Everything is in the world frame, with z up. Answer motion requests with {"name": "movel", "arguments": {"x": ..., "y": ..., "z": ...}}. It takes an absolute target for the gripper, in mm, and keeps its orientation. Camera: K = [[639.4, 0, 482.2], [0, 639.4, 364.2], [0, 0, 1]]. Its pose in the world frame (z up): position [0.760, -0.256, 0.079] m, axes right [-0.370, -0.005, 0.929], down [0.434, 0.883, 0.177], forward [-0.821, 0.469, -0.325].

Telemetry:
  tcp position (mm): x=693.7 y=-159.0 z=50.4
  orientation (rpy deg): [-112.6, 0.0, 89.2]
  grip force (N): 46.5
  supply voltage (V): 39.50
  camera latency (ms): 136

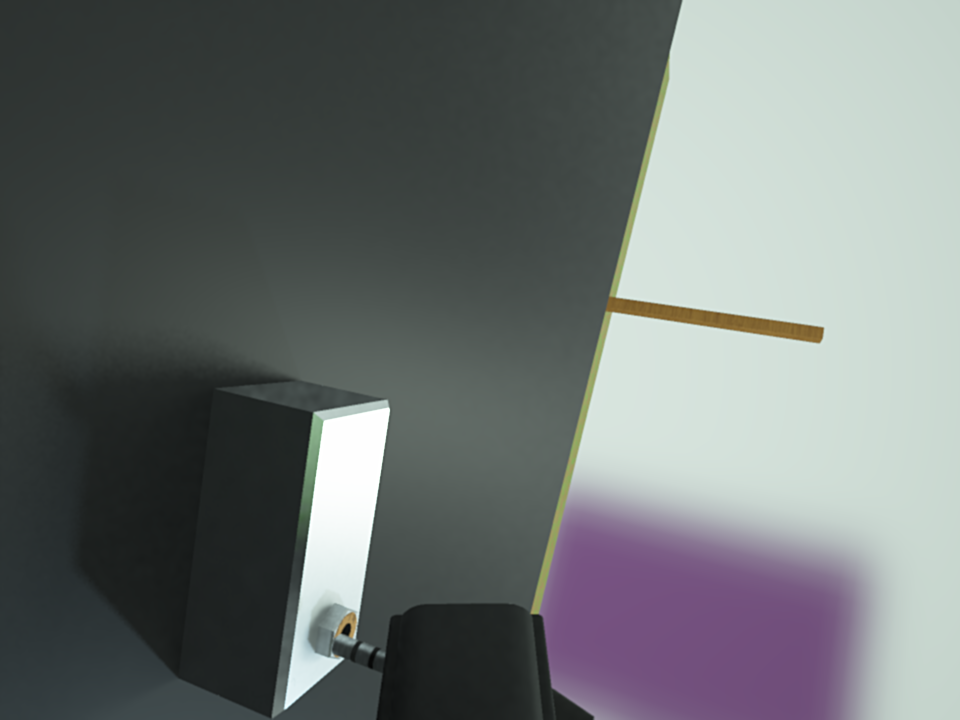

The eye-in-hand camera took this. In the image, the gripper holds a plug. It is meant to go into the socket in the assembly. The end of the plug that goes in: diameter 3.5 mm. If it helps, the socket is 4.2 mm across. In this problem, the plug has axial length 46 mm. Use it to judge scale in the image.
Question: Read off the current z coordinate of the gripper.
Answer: 50.4

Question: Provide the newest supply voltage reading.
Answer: 39.50 V
